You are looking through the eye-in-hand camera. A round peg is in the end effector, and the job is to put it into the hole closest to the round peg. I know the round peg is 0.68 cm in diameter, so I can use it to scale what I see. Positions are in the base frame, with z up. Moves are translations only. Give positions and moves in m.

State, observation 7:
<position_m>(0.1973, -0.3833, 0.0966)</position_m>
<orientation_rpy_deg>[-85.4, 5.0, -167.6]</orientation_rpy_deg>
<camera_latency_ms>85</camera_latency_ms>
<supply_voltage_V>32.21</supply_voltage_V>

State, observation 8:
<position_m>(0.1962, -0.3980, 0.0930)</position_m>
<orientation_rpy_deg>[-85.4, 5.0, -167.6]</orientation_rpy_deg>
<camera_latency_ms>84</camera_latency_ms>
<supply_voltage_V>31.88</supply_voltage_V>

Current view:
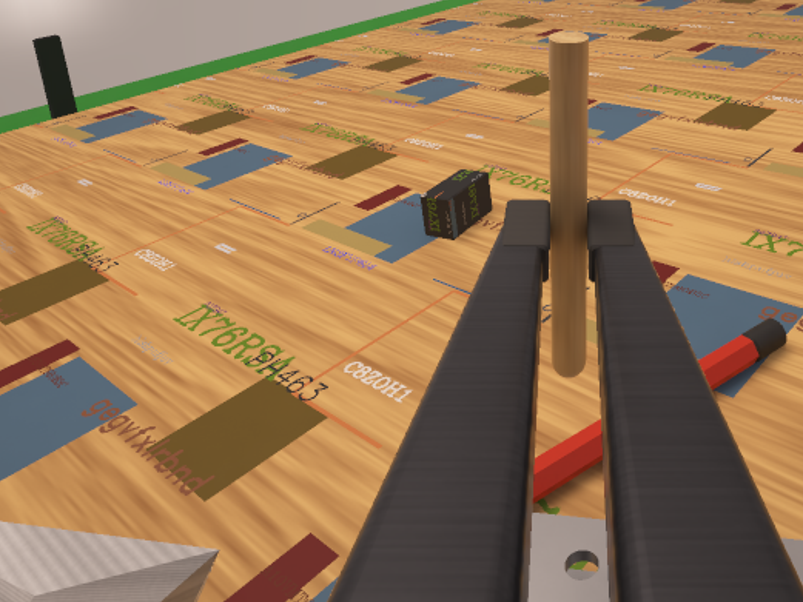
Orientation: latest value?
[-85.4, 5.0, -167.6]
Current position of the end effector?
(0.1962, -0.3980, 0.0930)
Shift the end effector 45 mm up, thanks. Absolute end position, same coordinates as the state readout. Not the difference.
(0.1962, -0.3980, 0.1380)
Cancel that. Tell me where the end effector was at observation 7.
(0.1973, -0.3833, 0.0966)
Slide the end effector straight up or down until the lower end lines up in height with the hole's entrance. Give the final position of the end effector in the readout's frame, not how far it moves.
(0.1962, -0.3980, 0.0500)
